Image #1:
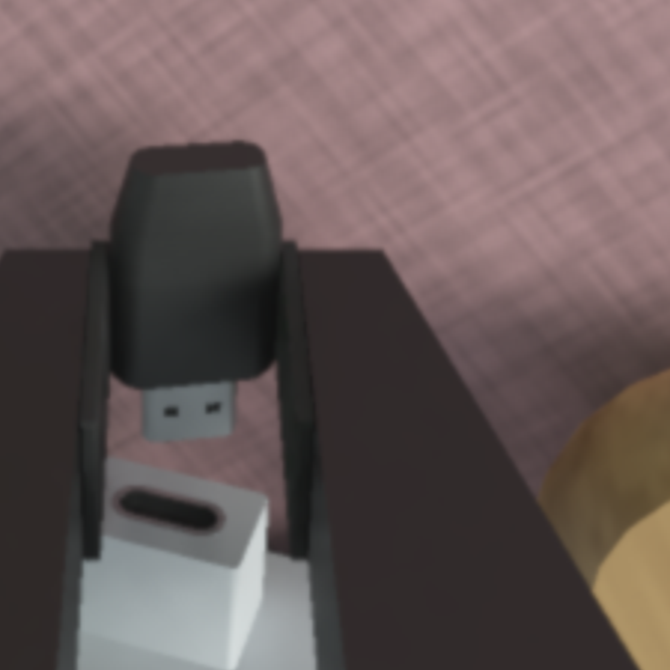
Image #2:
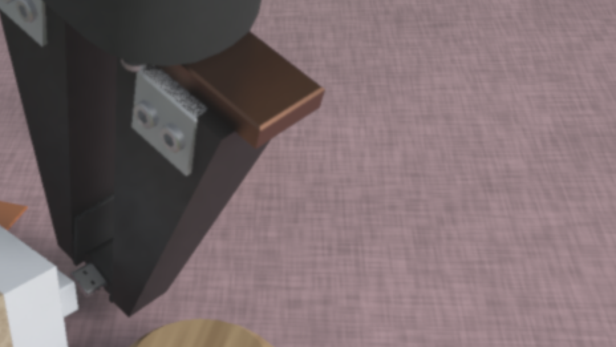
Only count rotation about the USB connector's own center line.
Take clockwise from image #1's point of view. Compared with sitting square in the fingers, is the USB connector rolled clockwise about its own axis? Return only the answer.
no

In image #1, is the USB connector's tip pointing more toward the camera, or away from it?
away

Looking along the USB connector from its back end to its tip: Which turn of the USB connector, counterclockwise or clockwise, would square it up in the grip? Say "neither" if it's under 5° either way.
clockwise

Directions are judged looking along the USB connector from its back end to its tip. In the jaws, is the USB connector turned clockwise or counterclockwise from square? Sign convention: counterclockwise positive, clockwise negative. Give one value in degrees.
10.3

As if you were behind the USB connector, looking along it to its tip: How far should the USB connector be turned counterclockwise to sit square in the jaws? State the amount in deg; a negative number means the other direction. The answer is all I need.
-10.3
